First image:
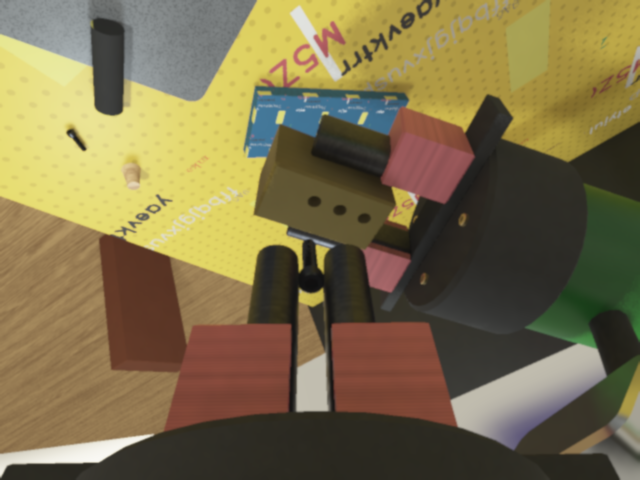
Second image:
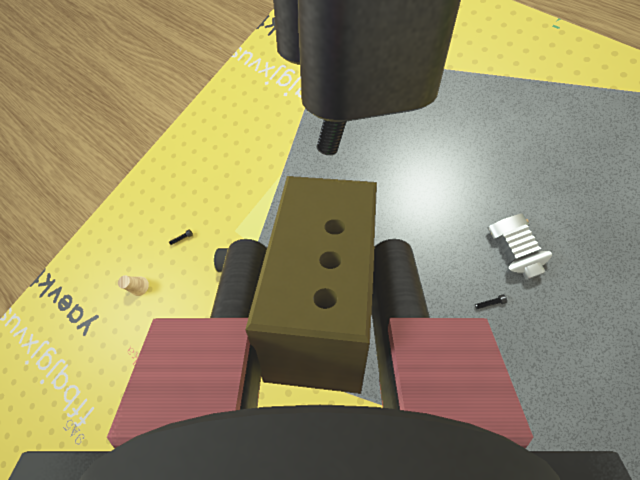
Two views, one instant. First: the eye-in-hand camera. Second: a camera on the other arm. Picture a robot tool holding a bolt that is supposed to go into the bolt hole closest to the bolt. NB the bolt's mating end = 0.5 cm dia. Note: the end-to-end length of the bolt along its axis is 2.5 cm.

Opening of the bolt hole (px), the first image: [314, 201]
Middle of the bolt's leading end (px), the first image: [308, 244]
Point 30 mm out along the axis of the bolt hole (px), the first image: [315, 254]
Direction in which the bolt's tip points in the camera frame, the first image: [-0.06, -0.47, 0.88]
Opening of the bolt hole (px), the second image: [334, 226]
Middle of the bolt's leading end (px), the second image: [326, 149]
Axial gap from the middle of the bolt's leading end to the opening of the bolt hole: 23.6 mm
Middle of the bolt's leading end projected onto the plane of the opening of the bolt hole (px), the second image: [327, 222]
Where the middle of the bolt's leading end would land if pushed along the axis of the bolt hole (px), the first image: [308, 204]
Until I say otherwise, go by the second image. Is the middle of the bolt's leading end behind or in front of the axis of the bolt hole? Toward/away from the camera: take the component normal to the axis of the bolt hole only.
Behind
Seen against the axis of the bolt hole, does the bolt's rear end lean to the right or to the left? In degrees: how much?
14° right
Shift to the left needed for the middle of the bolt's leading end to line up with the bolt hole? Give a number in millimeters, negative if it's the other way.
-2.0
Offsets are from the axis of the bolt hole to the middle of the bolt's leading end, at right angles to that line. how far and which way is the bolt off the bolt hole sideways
2.0 mm left
